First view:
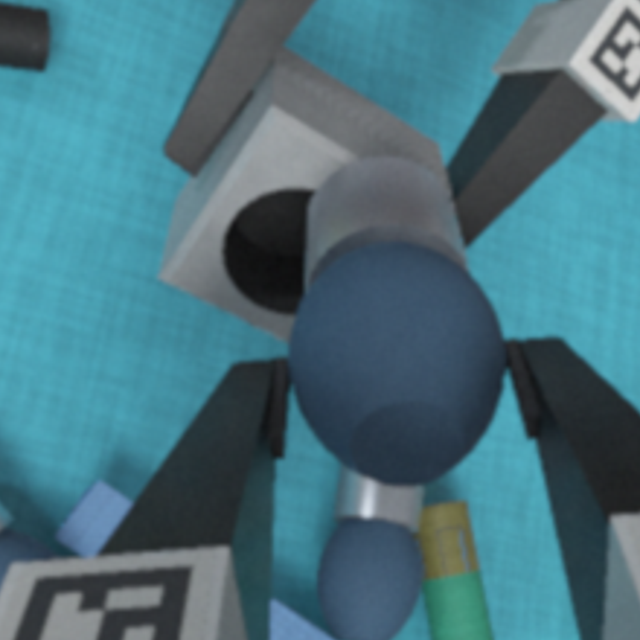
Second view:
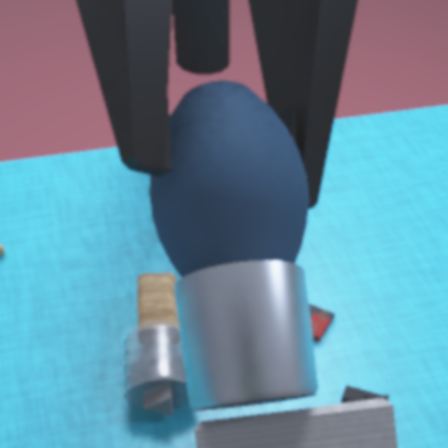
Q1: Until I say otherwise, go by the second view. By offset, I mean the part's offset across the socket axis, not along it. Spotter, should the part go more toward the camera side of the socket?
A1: No

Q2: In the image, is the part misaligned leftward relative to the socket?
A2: Yes

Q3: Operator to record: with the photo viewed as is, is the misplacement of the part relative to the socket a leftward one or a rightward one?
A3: Leftward

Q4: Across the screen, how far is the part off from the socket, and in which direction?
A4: 6.2 mm to the left
